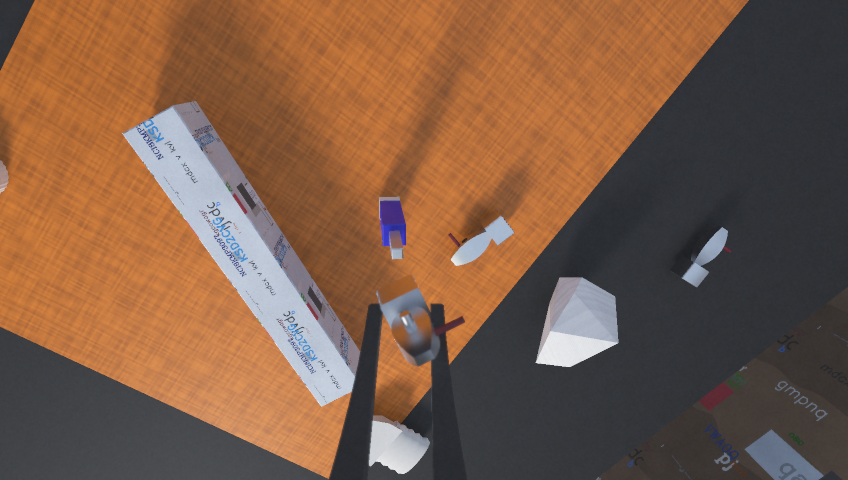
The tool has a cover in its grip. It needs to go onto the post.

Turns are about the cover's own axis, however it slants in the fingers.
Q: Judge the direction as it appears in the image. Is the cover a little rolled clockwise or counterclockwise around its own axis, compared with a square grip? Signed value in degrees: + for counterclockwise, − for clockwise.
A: +23
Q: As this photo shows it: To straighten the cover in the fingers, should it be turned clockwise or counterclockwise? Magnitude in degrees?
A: 23° clockwise
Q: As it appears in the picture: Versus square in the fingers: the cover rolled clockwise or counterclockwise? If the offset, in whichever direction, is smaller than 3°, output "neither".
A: counterclockwise
